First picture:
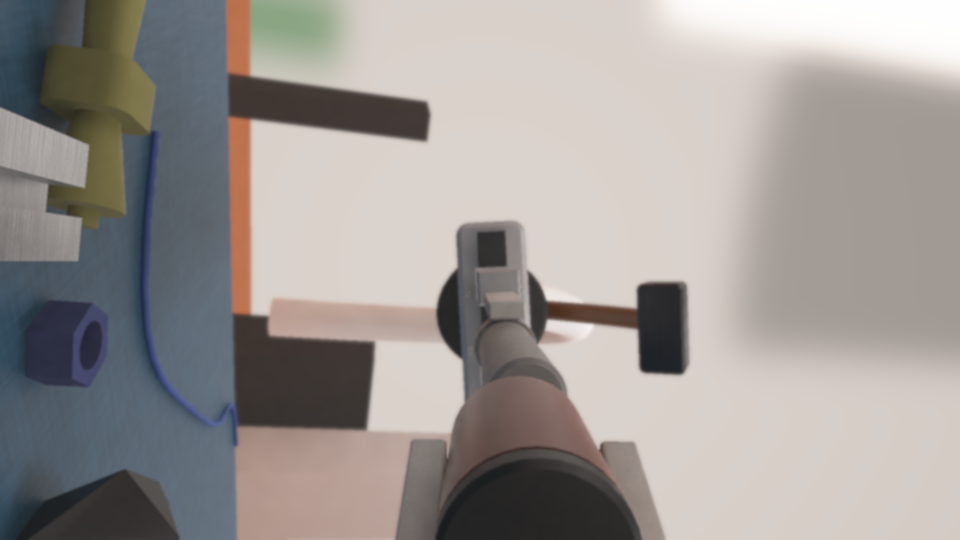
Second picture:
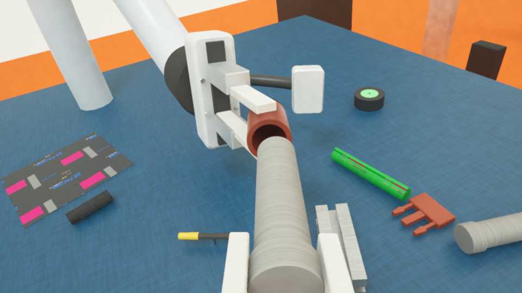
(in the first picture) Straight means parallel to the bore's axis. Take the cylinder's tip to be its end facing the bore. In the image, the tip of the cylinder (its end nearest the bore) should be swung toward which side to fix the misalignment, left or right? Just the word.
left

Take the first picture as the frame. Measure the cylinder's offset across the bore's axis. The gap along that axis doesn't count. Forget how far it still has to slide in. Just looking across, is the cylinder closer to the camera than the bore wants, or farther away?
closer

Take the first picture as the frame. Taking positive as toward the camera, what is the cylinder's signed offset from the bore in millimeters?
+2.0 mm

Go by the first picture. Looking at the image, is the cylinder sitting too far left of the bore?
No
